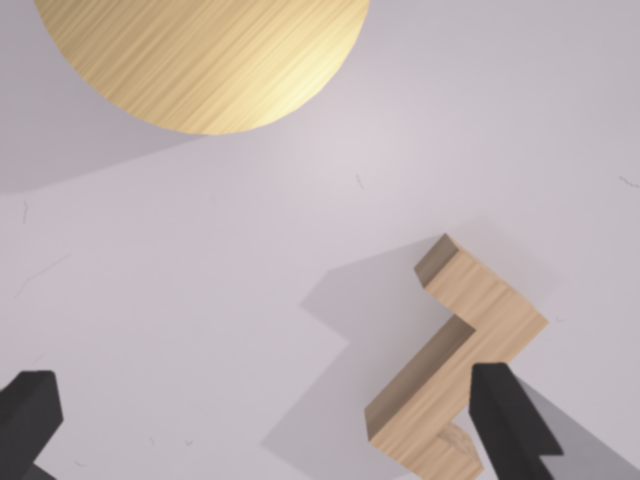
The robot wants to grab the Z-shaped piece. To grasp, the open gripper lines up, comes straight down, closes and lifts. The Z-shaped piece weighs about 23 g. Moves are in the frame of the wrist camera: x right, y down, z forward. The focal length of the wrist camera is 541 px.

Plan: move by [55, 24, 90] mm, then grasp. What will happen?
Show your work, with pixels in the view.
Open fingertips: [345, 390] and [556, 386]
Their height above the table: 16 mm
Way in: clear.
The fingers overlap it by 3 mm from their tips.
Width at the pads: 27 mm
Once gripped, the pads press on it head-on.
Weight: about 23 g
Center of mass: [449, 369], 4 mm horizontally from the middle of where it's gripped
The pads can hold that.
Answer: It's held firmly, and lifts cleanly.
